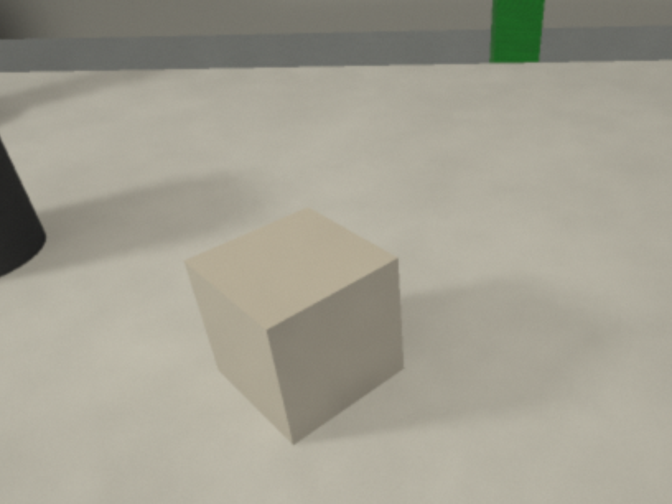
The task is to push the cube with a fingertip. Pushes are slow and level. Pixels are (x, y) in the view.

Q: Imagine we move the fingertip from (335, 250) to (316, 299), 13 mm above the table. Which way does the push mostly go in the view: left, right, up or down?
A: down

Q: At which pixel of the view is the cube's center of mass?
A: (301, 318)

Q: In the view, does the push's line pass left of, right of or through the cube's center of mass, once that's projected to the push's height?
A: Through it

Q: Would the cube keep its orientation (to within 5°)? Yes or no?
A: Yes
